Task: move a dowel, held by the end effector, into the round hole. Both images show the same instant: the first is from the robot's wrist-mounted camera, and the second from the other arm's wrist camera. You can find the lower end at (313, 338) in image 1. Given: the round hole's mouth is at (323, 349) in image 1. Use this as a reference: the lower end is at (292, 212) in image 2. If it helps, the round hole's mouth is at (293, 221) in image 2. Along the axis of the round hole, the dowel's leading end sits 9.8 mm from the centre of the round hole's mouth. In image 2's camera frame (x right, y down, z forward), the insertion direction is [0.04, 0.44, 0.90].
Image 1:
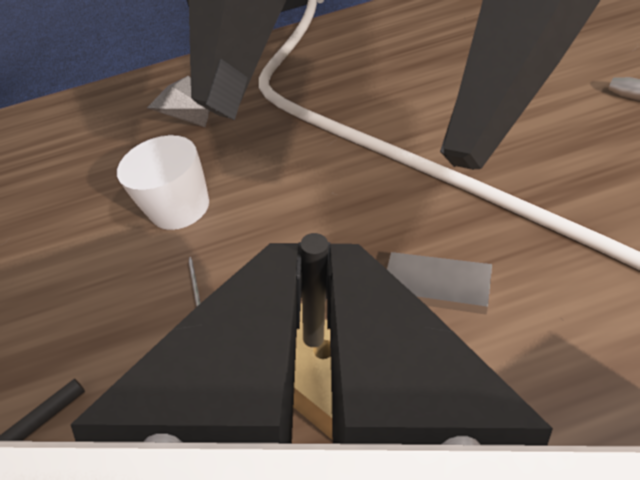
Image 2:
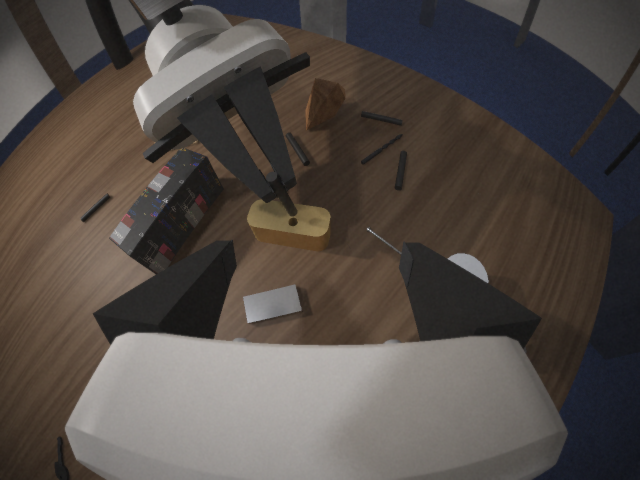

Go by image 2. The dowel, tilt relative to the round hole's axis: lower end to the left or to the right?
right
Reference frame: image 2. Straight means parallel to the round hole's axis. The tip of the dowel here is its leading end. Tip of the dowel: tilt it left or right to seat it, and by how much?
Left by 9.3°
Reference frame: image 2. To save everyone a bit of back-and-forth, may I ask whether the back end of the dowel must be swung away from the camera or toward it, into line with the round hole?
Away
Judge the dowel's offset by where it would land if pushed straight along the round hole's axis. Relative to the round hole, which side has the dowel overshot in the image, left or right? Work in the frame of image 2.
Right
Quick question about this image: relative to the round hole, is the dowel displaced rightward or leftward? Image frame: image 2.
It's displaced rightward.
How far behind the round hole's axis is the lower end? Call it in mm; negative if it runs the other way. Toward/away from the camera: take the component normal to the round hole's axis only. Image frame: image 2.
1.8
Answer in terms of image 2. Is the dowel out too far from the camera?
Yes
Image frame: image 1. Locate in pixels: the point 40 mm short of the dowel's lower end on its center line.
(314, 256)
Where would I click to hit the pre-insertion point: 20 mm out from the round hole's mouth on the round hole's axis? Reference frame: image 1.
(314, 315)
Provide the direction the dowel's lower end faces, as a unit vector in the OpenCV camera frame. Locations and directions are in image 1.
[-0.01, 0.65, 0.76]
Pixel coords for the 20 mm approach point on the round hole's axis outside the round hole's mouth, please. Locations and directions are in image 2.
(289, 206)
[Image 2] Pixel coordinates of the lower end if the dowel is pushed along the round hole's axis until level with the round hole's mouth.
(294, 219)
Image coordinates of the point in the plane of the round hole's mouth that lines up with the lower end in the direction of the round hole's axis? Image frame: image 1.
(318, 353)
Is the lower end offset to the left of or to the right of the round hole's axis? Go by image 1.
left
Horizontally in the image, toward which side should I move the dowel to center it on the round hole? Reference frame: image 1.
The right.
